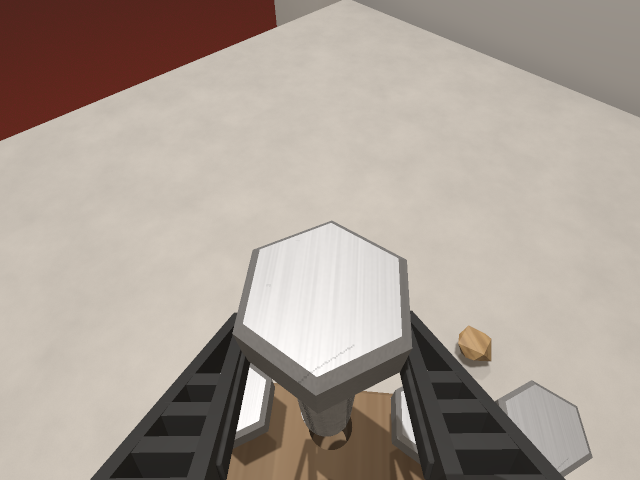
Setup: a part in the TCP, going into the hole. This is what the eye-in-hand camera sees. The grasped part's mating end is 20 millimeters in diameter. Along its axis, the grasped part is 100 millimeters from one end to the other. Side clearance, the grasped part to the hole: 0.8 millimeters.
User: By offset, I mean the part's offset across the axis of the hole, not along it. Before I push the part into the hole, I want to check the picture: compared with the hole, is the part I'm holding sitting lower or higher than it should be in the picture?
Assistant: lower
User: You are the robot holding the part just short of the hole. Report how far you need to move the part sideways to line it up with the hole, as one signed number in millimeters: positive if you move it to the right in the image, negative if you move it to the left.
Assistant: +2 mm
